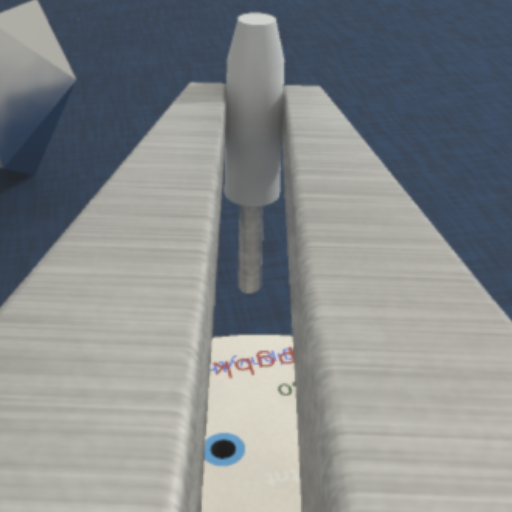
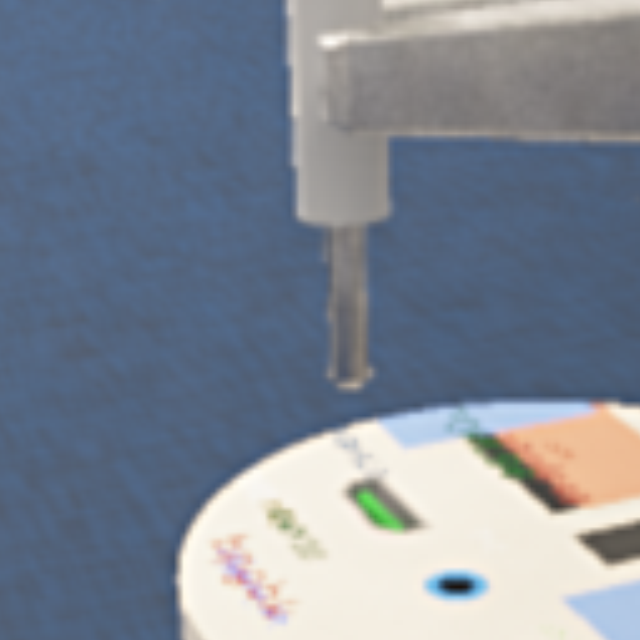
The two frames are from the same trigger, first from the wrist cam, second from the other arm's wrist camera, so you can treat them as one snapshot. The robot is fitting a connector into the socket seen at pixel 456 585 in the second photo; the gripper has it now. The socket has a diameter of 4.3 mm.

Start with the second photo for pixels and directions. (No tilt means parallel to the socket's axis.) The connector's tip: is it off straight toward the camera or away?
Toward, by 3°.
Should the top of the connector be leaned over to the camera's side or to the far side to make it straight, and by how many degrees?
To the camera's side, 3 degrees.
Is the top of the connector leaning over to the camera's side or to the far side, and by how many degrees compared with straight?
To the far side, 3 degrees.
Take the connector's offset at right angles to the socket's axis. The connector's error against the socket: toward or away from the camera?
Away
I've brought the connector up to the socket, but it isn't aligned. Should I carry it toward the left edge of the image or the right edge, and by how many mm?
The right edge, 11.1 mm
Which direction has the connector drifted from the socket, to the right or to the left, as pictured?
It has drifted to the left.
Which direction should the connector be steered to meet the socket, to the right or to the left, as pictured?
It should be steered to the right.
